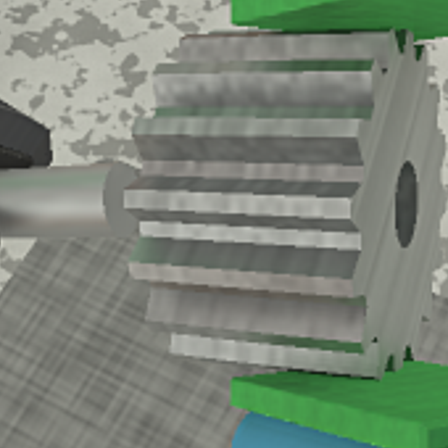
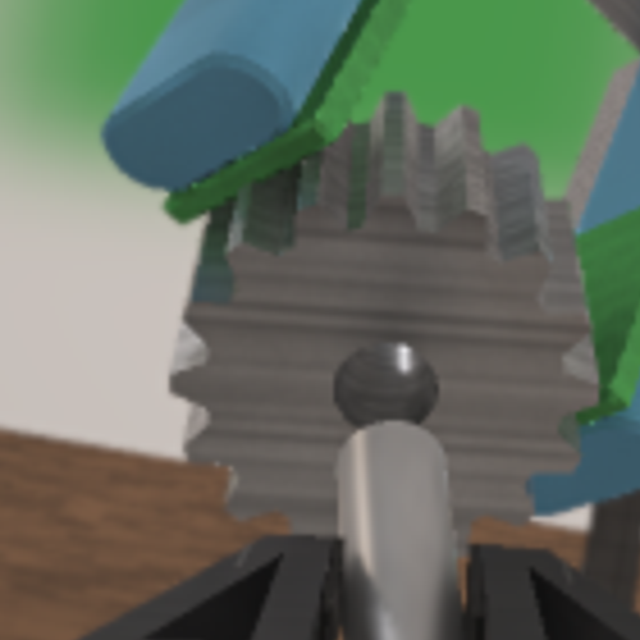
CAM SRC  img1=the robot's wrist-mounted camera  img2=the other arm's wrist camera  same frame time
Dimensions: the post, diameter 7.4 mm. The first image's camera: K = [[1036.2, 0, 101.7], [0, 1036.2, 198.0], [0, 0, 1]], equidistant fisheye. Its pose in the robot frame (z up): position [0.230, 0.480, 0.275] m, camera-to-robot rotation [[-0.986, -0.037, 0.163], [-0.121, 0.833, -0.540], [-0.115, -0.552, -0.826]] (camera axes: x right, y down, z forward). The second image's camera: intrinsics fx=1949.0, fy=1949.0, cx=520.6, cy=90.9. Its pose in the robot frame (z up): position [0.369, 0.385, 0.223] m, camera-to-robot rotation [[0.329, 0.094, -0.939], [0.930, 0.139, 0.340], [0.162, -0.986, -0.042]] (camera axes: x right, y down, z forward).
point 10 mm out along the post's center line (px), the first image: [214, 195]
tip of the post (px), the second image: [391, 466]
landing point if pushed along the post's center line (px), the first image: [122, 199]
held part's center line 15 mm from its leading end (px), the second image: [388, 292]
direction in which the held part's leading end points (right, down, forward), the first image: [-0.85, -0.04, 0.53]
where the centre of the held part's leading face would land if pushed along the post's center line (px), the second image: [391, 466]
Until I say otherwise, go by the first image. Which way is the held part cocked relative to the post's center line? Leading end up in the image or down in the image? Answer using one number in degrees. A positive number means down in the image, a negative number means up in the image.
-4
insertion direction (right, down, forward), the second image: [0.10, 0.42, -0.90]
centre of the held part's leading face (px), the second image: [385, 389]
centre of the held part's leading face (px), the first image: [208, 196]
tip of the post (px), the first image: [122, 199]
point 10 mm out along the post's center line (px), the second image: [385, 384]
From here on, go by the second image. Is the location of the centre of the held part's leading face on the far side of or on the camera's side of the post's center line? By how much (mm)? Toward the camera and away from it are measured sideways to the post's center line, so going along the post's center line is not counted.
0.0 mm
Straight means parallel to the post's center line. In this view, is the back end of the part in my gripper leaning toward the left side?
No
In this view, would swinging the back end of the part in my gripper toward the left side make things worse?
No
